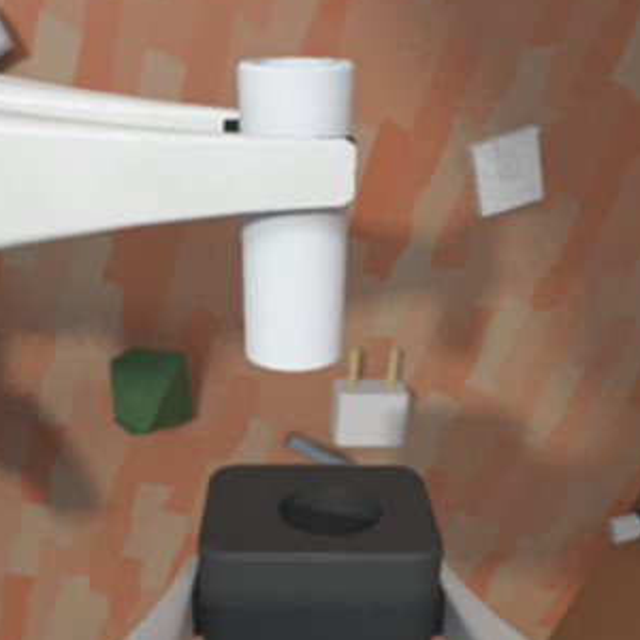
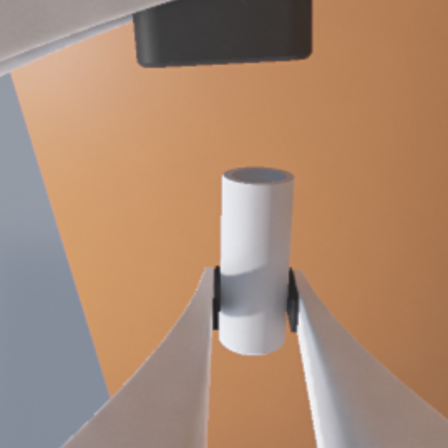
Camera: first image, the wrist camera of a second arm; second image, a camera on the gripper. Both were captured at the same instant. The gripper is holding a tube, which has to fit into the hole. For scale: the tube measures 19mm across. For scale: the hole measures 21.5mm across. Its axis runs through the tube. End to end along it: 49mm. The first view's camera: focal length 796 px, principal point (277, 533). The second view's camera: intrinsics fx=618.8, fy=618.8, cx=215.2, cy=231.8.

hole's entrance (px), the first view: (330, 509)
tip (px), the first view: (293, 351)
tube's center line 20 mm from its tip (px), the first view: (294, 246)
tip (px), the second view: (258, 175)
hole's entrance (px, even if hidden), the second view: (216, 56)
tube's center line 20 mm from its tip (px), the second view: (255, 246)
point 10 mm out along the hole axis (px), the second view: (218, 95)
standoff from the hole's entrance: 30.3 mm
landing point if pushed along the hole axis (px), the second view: (255, 56)
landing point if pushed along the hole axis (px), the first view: (292, 487)
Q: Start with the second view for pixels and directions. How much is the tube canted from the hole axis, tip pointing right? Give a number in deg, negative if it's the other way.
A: 4
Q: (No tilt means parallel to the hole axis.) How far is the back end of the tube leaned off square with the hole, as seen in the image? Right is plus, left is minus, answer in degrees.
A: -4°
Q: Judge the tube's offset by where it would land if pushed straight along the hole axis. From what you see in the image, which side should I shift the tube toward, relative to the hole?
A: The left
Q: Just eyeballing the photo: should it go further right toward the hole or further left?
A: It should go further left.
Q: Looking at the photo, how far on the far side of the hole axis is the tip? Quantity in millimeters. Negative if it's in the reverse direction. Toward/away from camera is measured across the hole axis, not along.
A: -7.7
